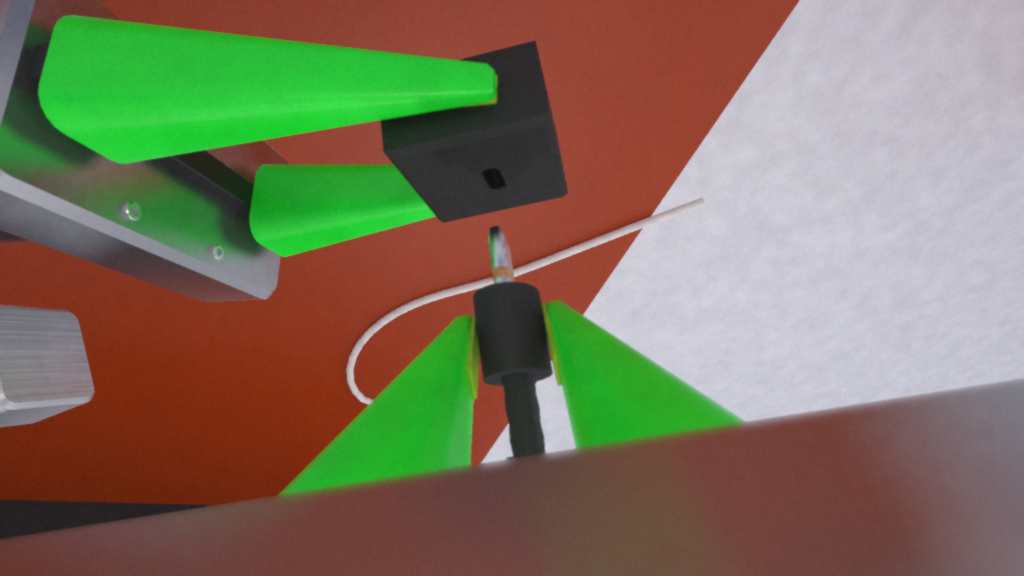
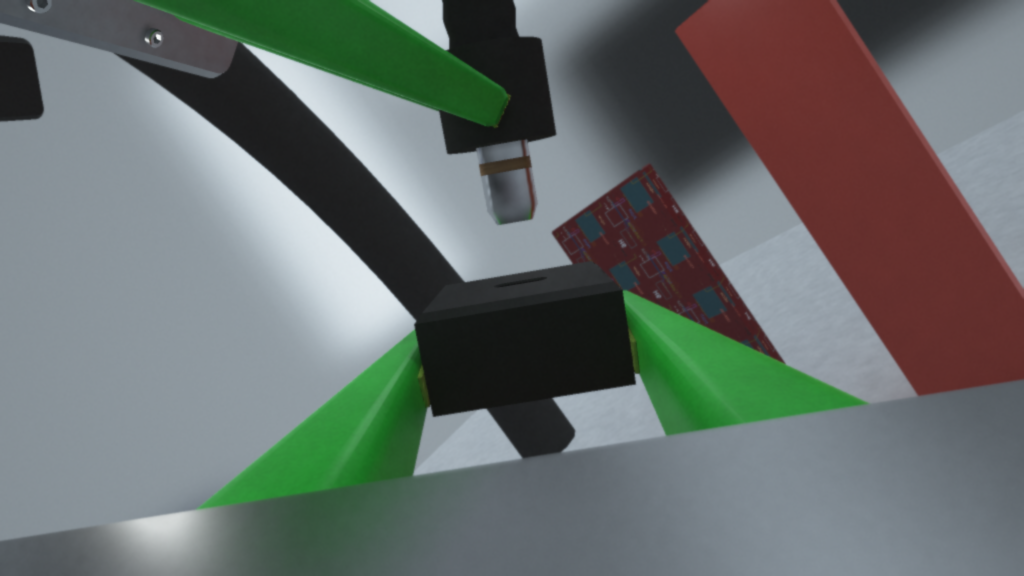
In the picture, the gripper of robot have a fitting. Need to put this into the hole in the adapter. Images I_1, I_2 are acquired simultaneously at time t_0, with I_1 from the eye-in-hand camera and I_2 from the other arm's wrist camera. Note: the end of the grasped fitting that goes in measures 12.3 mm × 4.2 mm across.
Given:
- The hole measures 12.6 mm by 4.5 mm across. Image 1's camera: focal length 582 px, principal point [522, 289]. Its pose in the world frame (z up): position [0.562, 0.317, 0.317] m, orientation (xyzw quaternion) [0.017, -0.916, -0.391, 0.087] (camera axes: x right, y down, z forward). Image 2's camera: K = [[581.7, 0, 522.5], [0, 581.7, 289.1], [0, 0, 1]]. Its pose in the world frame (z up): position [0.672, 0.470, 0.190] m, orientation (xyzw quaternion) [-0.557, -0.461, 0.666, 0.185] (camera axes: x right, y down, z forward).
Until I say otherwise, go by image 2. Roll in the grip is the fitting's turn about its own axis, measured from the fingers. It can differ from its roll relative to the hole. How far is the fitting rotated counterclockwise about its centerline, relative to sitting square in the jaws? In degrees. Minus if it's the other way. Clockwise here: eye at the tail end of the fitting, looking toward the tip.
7
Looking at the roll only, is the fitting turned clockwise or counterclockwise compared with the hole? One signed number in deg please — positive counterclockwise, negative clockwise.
0
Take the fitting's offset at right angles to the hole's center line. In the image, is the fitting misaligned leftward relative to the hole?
No
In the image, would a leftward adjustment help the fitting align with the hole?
Yes
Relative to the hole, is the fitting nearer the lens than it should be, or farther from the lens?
Nearer
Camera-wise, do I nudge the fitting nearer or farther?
farther
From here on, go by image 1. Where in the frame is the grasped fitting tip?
[497, 232]
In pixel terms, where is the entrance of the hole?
[494, 180]
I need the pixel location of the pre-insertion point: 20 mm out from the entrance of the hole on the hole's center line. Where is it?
[504, 247]
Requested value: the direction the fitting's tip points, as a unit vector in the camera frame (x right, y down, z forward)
[-0.15, -0.94, 0.29]
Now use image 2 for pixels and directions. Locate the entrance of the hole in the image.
[520, 282]
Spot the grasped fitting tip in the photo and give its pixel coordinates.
[515, 222]
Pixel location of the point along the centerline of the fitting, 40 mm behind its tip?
[485, 49]
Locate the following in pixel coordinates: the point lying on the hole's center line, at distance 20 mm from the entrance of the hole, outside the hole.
[506, 201]
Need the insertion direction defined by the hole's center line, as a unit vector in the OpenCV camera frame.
[0.17, 0.97, 0.16]
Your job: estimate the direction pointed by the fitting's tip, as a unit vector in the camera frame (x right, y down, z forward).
[0.17, 0.97, 0.16]
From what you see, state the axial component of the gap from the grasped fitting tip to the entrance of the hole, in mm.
14.8 mm
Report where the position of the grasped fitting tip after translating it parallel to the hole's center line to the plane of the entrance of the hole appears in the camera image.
[525, 282]
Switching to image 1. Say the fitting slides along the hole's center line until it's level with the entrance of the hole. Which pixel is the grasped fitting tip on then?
[490, 183]
